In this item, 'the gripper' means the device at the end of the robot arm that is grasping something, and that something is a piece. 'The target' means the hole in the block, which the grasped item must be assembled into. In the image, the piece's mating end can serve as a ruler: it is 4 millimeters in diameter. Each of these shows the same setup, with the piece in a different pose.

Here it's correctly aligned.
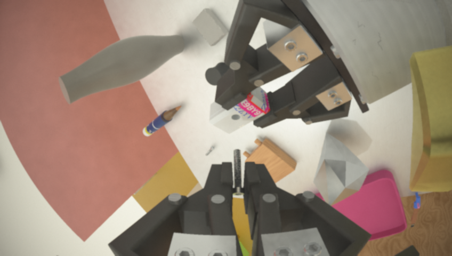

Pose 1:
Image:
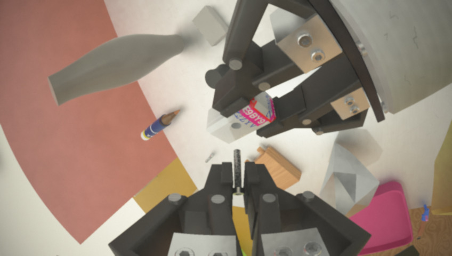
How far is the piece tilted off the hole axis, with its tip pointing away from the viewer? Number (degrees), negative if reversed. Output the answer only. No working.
-1

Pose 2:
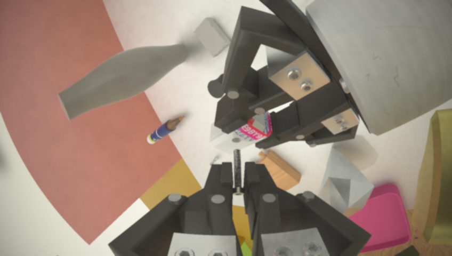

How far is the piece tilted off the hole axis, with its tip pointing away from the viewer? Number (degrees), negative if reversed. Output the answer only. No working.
0

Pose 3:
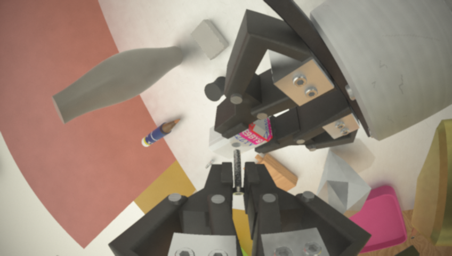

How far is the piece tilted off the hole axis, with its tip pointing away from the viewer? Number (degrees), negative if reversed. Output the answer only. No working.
+1

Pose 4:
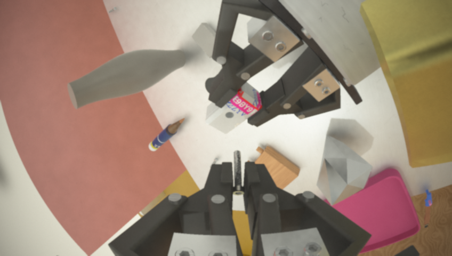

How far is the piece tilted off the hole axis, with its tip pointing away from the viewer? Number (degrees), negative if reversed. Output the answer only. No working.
0

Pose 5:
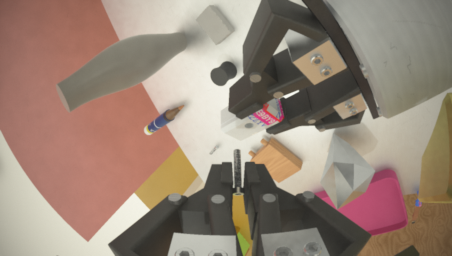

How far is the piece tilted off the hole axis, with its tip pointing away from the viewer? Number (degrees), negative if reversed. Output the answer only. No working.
+3

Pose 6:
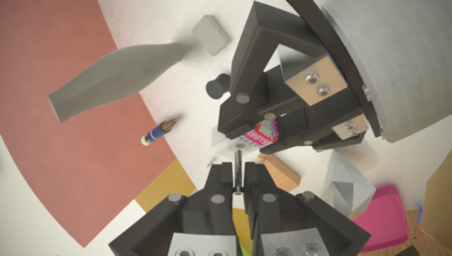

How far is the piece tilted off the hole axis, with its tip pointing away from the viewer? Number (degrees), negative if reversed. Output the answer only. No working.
+3
